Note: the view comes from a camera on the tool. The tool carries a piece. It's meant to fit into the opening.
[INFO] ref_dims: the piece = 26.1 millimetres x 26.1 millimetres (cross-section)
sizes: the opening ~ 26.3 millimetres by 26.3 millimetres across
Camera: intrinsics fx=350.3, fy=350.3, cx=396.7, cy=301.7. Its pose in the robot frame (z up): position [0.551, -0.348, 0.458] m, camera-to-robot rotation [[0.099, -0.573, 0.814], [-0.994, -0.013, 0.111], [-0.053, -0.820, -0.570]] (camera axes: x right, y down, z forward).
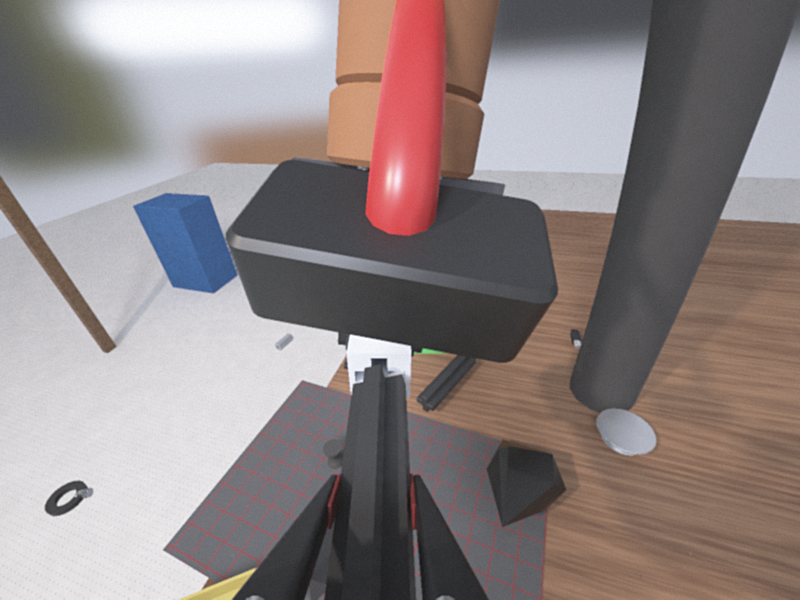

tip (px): x=379, y=383
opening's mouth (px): x=379, y=376
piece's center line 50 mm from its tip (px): x=375, y=474
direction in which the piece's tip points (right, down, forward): [-0.01, -0.52, 0.86]
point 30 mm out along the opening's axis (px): x=377, y=424
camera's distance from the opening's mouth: 18.9 cm
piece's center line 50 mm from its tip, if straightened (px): x=374, y=477
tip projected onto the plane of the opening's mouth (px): x=379, y=376
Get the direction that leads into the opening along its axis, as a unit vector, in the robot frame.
[0.99, 0.10, -0.03]
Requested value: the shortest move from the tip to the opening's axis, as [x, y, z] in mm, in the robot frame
[0.0, 0.1, -0.1]
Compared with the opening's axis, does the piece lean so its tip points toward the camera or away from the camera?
away
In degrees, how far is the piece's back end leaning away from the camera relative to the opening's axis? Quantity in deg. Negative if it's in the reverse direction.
-2
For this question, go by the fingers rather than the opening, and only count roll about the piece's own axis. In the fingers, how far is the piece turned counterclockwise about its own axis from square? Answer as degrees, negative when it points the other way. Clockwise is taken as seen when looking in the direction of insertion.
14
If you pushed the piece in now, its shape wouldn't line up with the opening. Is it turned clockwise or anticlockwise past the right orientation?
It's turned anticlockwise past it.
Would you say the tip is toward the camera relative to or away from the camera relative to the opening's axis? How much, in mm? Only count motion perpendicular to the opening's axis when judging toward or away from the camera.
0 mm
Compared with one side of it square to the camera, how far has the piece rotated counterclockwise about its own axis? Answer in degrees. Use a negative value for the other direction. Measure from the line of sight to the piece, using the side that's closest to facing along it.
17
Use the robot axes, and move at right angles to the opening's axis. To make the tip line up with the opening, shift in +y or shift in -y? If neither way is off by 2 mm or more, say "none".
none
